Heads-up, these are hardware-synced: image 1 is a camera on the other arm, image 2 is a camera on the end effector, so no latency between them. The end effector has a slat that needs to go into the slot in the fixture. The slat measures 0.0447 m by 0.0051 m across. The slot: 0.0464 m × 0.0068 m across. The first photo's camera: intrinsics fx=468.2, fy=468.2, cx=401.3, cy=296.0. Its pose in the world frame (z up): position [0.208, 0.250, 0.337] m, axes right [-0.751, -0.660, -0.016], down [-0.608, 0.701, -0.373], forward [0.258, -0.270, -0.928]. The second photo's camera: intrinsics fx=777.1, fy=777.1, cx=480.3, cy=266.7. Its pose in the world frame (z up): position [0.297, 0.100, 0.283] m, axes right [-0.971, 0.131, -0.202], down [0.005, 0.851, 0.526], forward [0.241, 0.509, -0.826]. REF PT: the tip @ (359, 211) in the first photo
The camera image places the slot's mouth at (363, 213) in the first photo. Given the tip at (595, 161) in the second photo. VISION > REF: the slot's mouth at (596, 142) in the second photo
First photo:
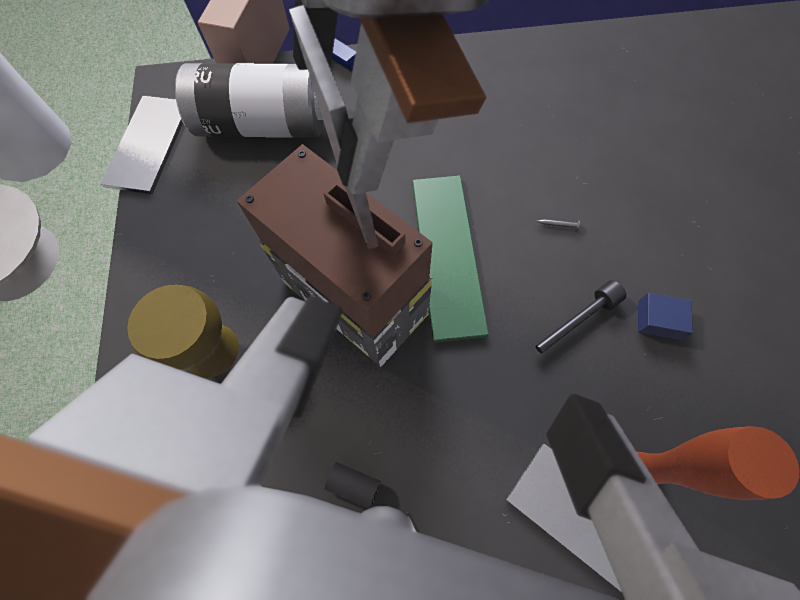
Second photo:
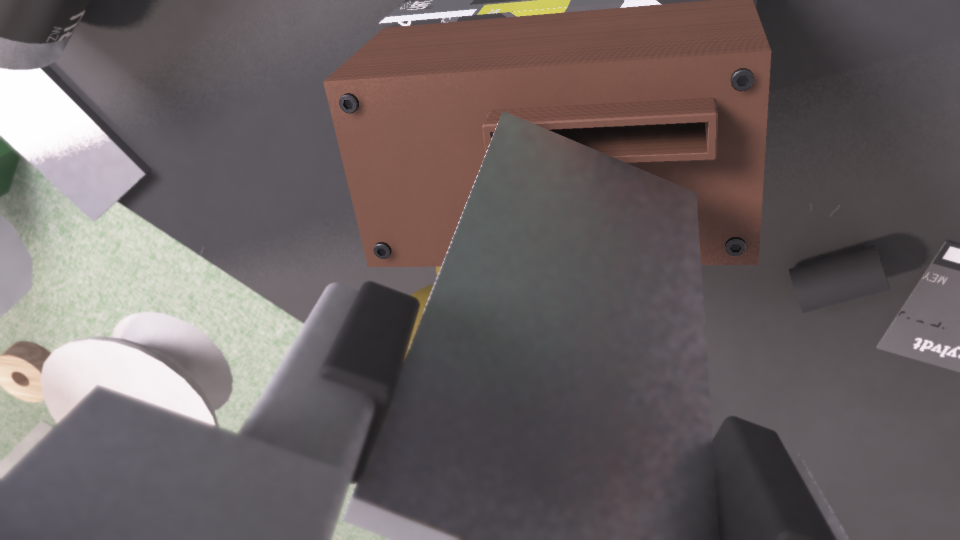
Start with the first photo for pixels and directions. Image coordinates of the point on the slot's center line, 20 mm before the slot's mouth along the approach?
(359, 191)

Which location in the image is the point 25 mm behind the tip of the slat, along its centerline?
(352, 185)

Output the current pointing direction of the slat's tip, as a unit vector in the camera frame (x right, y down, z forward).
[0.05, 0.32, 0.94]

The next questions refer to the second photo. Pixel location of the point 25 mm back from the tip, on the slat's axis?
(586, 223)

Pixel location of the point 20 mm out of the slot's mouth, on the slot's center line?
(588, 182)

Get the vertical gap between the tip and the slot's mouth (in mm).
4.4 mm

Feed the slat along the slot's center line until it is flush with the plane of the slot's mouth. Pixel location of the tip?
(597, 153)

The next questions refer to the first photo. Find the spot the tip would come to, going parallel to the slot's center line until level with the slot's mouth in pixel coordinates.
(360, 216)

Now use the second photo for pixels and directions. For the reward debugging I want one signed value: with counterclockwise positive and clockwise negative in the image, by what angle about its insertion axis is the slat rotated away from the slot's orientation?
-28°

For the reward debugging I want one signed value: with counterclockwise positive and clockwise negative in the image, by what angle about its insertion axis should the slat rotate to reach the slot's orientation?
28°

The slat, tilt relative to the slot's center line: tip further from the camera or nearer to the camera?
nearer

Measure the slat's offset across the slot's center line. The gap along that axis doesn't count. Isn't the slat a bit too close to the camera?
No

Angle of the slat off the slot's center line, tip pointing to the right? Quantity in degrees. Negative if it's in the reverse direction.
-1

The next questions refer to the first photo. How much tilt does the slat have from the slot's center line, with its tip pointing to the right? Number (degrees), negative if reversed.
3
